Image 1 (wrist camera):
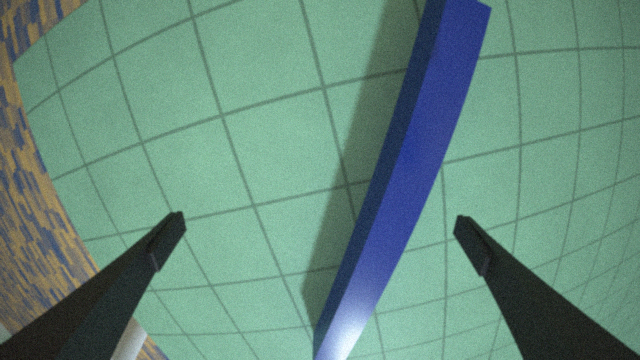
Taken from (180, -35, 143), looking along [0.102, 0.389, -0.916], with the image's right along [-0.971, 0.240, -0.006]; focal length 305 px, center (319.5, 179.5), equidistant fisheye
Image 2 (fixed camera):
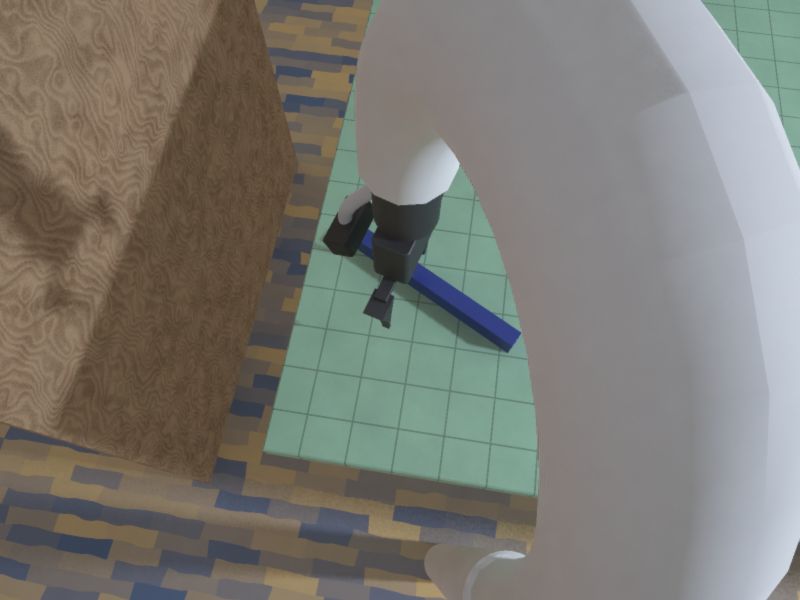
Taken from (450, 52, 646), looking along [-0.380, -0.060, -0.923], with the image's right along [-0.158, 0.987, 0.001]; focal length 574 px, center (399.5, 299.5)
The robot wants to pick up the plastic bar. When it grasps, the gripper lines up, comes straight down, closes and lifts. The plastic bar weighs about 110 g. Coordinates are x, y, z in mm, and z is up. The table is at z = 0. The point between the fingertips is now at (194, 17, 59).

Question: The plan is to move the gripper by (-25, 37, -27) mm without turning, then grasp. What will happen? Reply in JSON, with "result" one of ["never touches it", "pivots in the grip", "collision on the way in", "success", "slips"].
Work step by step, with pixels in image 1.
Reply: Open fingertips: (288, 247) and (480, 243)
Their height above the table: 32 mm
Way in: clear.
Between the pads: nothing. They close 4 mm short of it.
Answer: {"result": "never touches it"}

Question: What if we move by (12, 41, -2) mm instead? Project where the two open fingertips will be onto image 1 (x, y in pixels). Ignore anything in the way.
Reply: (207, 302) and (426, 305)

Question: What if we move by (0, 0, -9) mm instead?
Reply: (194, 207) and (445, 211)
